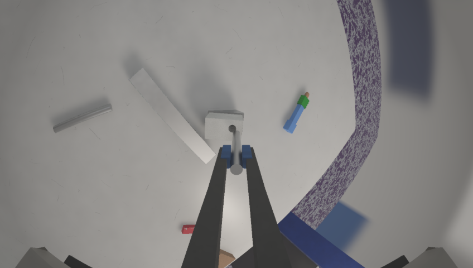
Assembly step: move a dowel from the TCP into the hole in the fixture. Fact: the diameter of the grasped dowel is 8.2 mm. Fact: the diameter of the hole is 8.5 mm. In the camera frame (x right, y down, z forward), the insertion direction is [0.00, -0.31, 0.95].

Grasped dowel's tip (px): (236, 134)
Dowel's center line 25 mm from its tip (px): (236, 142)
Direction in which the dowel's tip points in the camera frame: [0.00, -0.30, 0.95]
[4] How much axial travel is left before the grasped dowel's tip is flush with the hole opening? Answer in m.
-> Can't tell exactly from this far: roughly 0.000 to 0.012 m. A closer look would settle it.
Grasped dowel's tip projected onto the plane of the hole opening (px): (236, 132)
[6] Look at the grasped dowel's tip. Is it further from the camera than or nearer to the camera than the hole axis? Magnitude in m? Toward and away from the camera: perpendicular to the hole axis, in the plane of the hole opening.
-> Further, 0.004 m
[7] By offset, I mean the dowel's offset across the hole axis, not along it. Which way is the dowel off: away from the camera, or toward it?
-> away
